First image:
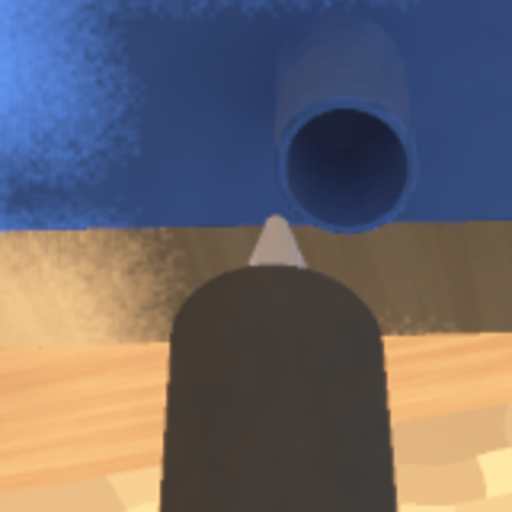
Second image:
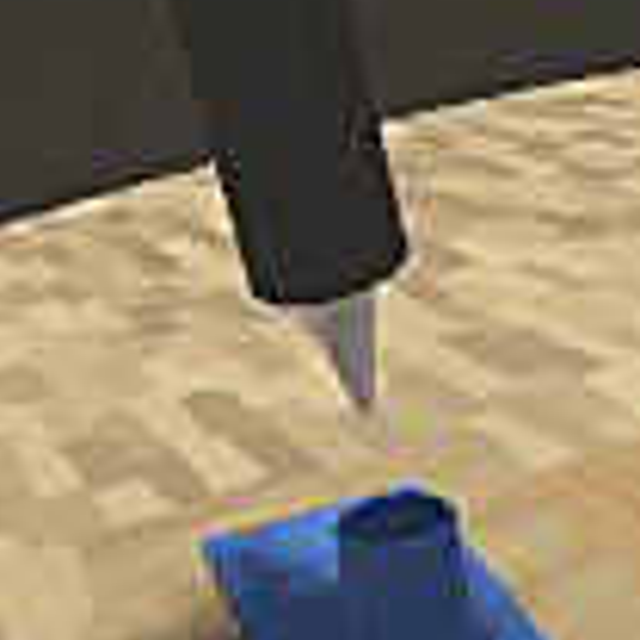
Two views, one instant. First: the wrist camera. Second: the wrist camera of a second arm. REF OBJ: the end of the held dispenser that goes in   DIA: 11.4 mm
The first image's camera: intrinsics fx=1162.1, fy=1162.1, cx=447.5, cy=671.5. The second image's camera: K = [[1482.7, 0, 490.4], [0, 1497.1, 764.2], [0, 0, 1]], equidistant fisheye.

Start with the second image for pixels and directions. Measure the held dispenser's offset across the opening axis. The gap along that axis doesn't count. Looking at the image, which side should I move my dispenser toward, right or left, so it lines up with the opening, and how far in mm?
Right, 1.4 mm
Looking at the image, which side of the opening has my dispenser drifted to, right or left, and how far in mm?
Left, 1.4 mm
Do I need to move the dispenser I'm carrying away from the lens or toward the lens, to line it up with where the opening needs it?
I need to move it toward the lens.
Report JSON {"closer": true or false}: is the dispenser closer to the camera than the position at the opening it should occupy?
{"closer": false}
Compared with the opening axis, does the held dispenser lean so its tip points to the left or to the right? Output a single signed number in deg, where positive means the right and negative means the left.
5
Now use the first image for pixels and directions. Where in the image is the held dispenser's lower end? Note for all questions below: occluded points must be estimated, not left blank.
(276, 225)
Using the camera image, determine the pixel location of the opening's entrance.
(347, 170)
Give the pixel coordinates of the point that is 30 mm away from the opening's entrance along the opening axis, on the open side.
(359, 325)
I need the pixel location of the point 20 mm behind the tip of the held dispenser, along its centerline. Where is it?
(278, 354)
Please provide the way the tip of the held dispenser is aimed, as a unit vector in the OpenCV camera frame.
[-0.09, -0.83, 0.55]
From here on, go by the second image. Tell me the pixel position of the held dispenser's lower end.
(367, 411)
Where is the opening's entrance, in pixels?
(394, 518)
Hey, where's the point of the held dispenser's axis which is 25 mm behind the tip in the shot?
(320, 232)
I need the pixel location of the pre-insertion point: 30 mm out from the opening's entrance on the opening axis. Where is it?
(361, 298)
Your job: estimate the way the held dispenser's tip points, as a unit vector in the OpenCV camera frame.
[0.20, 0.77, 0.61]
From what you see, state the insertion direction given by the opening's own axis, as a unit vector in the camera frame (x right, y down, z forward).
[0.10, 0.80, 0.59]
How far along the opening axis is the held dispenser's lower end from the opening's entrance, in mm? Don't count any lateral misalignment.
12.3 mm
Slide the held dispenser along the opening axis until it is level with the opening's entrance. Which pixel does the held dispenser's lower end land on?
(380, 495)
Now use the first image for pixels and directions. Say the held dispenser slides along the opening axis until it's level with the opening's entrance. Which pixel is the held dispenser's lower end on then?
(276, 167)
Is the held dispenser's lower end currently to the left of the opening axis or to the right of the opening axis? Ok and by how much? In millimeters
left, 7.9 mm
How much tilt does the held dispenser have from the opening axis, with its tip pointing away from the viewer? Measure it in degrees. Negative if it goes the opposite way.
-6
